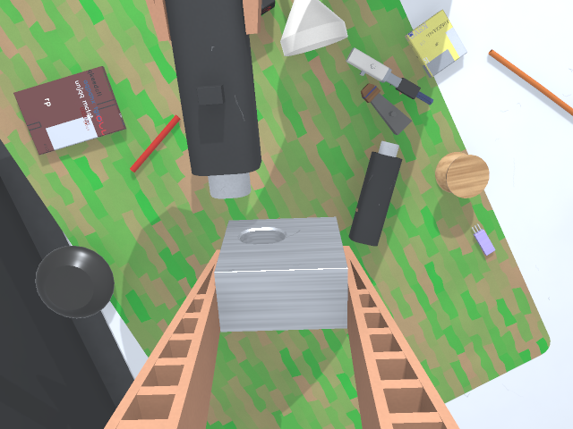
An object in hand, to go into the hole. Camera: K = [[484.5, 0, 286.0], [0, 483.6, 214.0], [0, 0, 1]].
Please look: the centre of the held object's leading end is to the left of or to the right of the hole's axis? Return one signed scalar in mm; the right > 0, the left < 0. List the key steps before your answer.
Tip at x=231, y=193, hole at x=262, y=235
Gap along the axis ≈ 11.5 mm
Pushed straight in, it lands at x=233, y=224
Its miss has a component of 27.7 px to the left
Scale that way ≈ 2.97 px/mm
Offset = 27.7 / 2.97 = 9.3 mm
So: -9.3

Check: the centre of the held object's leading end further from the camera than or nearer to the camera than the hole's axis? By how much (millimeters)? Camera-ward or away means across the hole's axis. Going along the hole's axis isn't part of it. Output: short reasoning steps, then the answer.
Tip at x=231, y=193, hole at x=262, y=235
Gap along the axis ≈ 11.5 mm
Pushed straight in, it lands at x=233, y=224
Its miss has a component of 13.1 px further from the camera
Scale that way ≈ 1.23 px/mm
Offset = 13.1 / 1.23 = 10.7 mm
So: 10.7 mm further

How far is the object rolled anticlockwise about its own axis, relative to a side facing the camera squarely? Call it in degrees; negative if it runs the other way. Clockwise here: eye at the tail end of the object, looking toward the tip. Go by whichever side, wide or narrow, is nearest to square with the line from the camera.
-10

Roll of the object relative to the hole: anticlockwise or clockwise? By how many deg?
2° clockwise

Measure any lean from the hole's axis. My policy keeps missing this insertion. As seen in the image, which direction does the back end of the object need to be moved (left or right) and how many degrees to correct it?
Right, 2 degrees

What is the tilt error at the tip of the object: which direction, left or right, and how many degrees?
Right, 2°

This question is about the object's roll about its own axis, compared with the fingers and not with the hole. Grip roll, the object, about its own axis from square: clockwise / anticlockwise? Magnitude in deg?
0°
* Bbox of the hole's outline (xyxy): [240, 228, 284, 243]
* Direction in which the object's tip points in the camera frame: [0.08, 0.93, 0.37]
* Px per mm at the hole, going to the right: 3.0
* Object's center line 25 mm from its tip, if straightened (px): x=224, y=120
